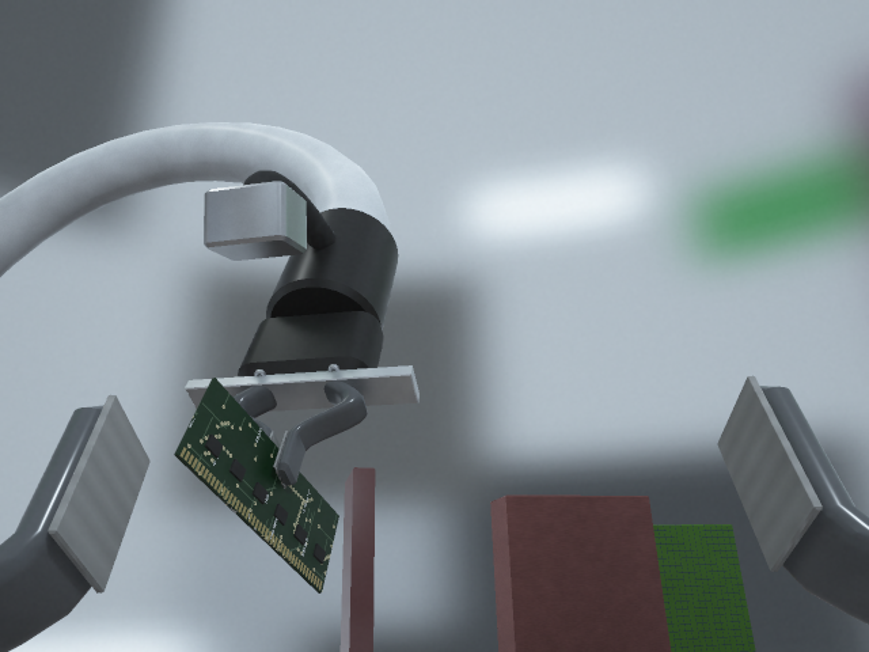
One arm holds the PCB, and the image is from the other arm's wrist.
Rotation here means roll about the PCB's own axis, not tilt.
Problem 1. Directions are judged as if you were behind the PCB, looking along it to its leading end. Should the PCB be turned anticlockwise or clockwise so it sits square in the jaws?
anticlockwise

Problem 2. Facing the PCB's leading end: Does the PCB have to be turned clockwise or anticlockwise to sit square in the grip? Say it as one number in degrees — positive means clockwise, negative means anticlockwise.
+16

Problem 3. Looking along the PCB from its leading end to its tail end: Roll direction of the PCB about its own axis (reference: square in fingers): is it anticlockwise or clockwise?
anticlockwise

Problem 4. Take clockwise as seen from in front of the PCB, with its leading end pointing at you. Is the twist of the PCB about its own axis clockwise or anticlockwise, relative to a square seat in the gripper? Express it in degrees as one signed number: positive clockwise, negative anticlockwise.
-16
